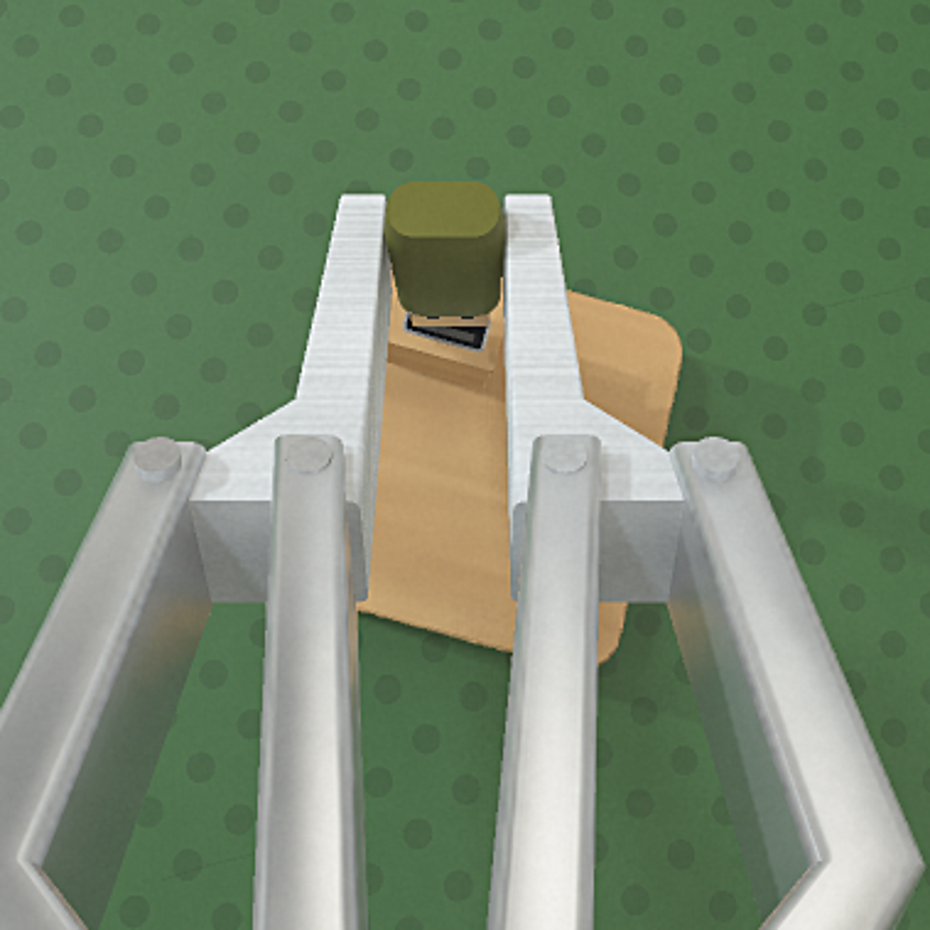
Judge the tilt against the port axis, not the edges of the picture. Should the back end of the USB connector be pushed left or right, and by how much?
Right, 5°

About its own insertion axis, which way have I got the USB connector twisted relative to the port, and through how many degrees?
Counterclockwise, through 15 degrees.

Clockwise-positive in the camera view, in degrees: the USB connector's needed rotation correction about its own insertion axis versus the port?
15°

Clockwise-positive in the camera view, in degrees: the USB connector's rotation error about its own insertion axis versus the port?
-15°
